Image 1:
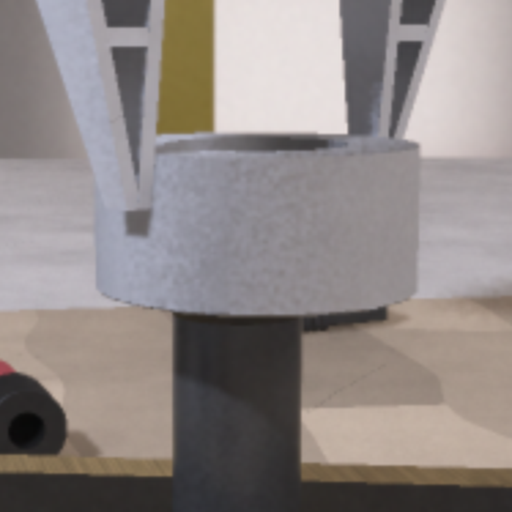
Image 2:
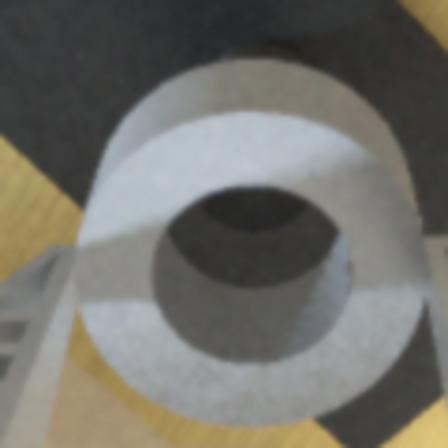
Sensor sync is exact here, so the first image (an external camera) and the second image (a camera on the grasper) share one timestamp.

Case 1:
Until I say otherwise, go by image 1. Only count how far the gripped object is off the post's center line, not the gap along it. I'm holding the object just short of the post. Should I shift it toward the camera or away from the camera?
I should shift it away from the camera.
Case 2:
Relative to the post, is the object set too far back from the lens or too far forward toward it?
Too far forward toward the lens, 2.2 mm.
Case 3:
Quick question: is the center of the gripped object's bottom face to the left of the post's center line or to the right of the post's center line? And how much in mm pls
2.3 mm right
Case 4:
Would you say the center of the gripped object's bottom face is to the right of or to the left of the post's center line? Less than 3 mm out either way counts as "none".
none
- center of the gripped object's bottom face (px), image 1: (254, 287)
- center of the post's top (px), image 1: (237, 312)
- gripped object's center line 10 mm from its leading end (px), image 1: (254, 213)
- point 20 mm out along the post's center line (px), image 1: (237, 167)
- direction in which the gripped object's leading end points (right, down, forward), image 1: [0.01, 0.99, 0.14]
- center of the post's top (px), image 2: (254, 174)
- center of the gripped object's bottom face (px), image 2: (254, 207)
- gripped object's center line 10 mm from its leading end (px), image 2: (253, 241)
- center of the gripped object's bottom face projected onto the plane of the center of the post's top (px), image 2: (254, 195)
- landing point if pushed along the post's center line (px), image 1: (254, 316)
